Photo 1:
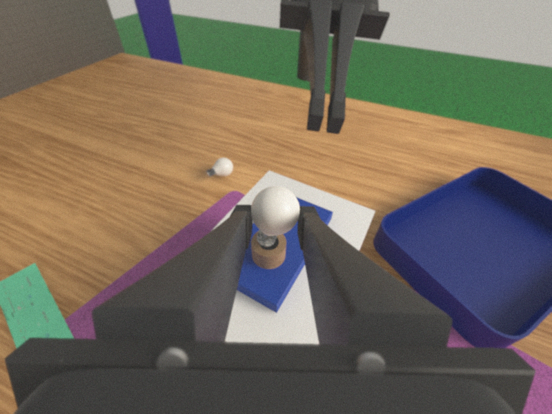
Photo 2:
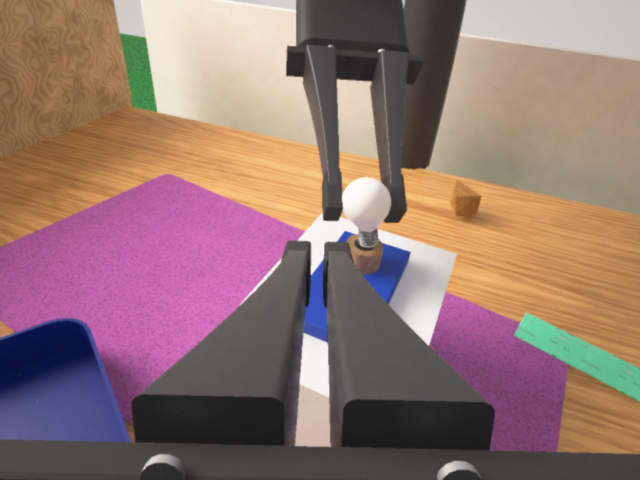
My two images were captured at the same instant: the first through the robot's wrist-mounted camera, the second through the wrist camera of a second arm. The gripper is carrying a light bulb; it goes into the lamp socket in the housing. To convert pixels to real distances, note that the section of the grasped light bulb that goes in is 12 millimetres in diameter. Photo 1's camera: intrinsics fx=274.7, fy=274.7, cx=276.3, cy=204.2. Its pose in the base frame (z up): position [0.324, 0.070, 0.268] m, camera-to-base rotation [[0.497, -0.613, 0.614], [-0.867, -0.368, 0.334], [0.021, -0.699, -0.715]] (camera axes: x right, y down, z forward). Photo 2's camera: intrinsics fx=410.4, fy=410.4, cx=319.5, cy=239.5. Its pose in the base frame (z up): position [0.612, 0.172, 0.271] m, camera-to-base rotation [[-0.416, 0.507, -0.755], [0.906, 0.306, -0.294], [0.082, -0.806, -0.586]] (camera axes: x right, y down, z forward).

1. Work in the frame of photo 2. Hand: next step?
Swing the light bulb's rear end 11° to the right and 2° away from the viewer, pivoting on its bottom. Move the light bulb 1.9 mm to the left. Then guide it straight in.

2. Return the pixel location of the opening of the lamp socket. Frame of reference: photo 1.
[268, 241]

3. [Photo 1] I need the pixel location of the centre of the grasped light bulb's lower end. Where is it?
[265, 239]

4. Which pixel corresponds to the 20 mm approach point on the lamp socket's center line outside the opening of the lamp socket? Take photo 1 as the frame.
[268, 221]

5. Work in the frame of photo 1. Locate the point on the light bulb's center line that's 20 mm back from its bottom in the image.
[272, 219]

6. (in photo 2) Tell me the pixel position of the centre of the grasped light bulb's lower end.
[368, 241]

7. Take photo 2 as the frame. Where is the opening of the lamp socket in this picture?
[364, 244]

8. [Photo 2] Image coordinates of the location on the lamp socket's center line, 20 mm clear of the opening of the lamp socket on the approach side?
[370, 216]

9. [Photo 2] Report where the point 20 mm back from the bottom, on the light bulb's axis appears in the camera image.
[366, 214]

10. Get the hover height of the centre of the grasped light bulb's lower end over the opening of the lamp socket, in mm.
2.2

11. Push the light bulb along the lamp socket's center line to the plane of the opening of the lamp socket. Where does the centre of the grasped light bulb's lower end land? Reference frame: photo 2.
[368, 244]

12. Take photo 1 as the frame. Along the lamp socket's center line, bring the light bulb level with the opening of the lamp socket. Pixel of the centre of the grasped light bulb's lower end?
[265, 241]

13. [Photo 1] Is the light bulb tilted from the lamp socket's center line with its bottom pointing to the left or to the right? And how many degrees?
12° left

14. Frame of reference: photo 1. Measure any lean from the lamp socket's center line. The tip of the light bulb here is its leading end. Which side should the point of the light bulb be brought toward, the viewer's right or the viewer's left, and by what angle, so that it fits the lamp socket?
The viewer's right, 12°
